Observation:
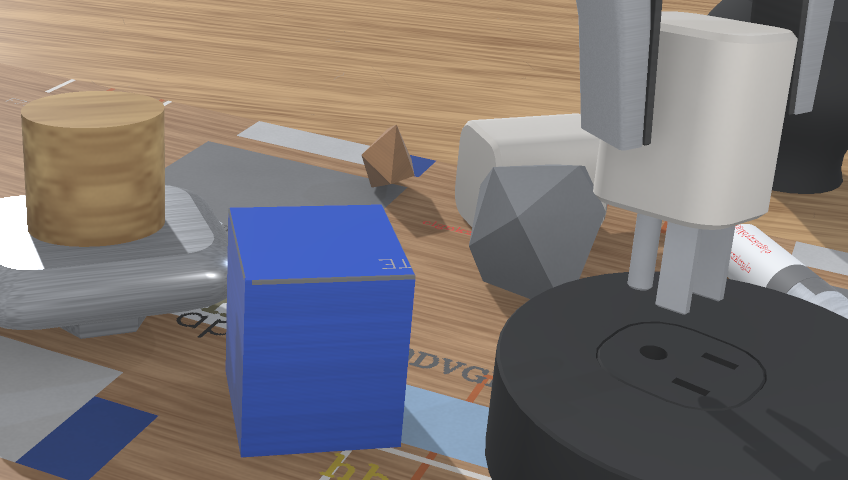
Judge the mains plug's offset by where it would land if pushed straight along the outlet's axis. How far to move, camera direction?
2.9 mm toward the camera.
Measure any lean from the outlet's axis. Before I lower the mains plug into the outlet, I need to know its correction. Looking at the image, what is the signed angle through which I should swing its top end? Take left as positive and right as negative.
-1.7°
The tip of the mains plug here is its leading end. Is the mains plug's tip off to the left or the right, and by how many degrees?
The right, 1.7°
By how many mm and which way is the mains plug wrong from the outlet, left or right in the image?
5.1 mm left
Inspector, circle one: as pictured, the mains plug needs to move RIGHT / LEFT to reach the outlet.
Right
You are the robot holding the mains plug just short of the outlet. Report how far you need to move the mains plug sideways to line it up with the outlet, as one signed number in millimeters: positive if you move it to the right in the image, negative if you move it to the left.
+5.1 mm
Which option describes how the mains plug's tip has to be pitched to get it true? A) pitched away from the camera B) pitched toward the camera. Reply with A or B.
A
